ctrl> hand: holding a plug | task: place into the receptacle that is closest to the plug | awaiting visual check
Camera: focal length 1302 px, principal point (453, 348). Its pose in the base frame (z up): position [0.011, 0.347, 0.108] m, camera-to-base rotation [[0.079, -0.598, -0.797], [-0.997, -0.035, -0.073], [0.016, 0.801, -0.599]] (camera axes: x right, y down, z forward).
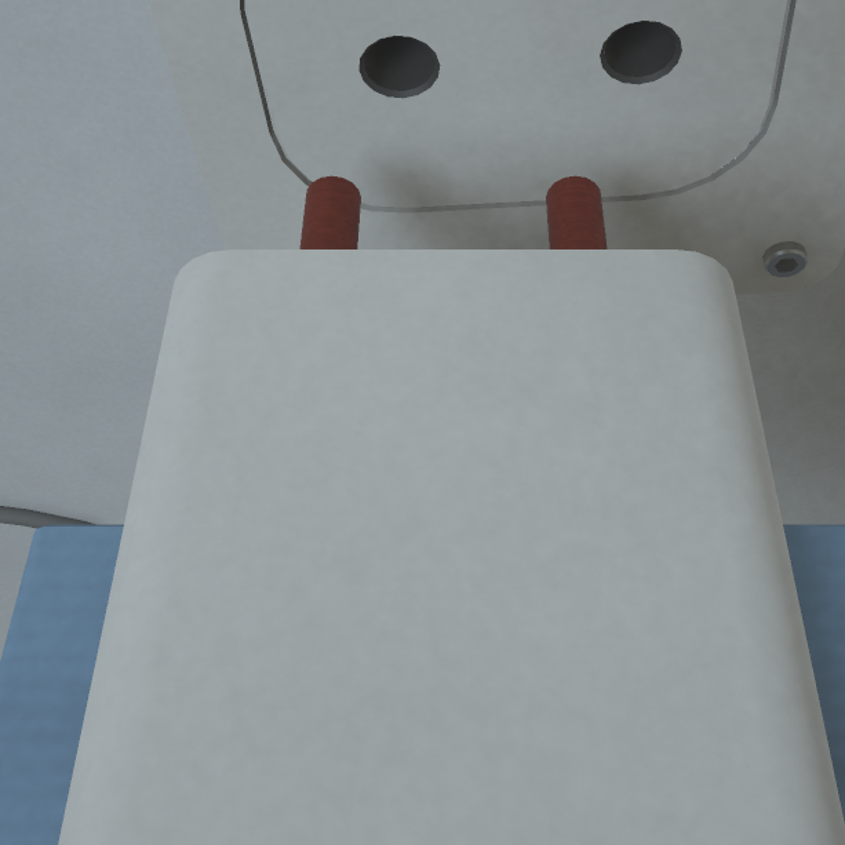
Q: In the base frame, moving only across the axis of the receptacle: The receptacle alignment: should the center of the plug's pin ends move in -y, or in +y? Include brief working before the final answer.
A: Move right ≈ 5.7 mm, along [0.13, -0.99, 0.00]
Move away from the camera ≈ -6.7 mm, along [-0.99, -0.13, 0.00]
y: 5.7 × -0.99 + -6.7 × -0.13 = -4.8 mm
=> -y
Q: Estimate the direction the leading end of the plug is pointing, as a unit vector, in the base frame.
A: [-0.10, -0.02, -0.99]
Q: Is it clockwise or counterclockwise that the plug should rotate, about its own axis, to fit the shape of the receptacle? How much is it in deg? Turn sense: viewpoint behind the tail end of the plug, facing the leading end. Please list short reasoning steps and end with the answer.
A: Across its leading end, its midline runs from (307, 193) to (599, 193)
Matched to the receptacle, that would run from (308, 200) to (599, 186)
So it's rolled about 4° clockwise
=> counterclockwise, 4°
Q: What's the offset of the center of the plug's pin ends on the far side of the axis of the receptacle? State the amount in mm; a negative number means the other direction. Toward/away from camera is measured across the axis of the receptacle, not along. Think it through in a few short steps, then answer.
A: Leading end at (453, 193), receptacle at (519, 60)
Gap along the axis ≈ 7.6 mm
Pushed straight in, it lands at (452, 126)
Its miss has a component of 62.2 px away from the camera
Scale that way ≈ 9.34 px/mm
Offset = 62.2 / 9.34 = 6.7 mm
=> 6.7
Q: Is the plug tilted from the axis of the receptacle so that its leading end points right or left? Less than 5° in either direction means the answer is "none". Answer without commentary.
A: none
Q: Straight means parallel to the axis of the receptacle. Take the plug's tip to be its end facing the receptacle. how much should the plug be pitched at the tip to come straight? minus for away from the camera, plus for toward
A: +6°
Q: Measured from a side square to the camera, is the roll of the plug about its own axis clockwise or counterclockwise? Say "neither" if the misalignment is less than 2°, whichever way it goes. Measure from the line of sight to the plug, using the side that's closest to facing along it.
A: neither
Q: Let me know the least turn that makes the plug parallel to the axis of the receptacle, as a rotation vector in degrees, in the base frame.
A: [1, -6, 0]
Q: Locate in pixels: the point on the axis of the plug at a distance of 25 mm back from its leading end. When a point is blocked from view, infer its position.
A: (453, 440)
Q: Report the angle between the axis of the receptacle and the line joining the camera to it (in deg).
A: 41°
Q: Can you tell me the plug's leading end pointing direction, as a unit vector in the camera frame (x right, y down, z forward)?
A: [0.00, -0.74, 0.68]
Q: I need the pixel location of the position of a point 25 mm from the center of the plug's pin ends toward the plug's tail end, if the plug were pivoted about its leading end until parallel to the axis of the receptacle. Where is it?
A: (459, 461)
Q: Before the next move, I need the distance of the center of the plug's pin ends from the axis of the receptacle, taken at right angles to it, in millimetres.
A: 8.8 mm
